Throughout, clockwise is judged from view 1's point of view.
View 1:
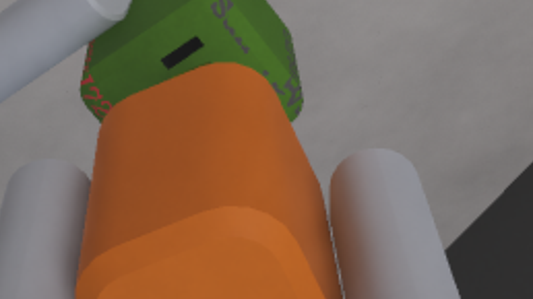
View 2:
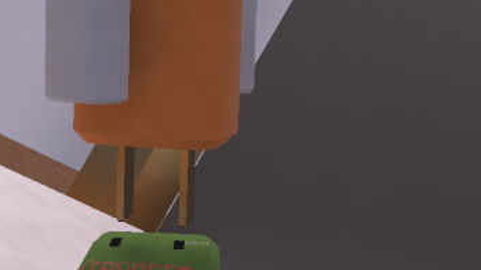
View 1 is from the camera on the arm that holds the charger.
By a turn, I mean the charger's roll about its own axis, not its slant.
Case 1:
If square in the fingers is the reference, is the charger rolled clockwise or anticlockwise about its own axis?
Anticlockwise
